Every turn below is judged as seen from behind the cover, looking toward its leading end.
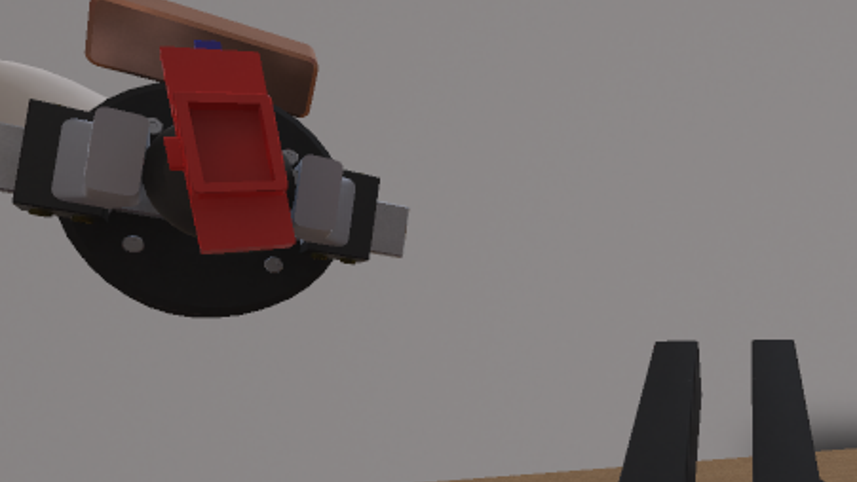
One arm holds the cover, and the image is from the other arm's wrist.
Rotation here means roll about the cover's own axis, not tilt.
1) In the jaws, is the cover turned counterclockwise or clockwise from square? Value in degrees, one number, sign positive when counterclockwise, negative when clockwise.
-16.2
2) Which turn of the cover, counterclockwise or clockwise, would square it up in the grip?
counterclockwise
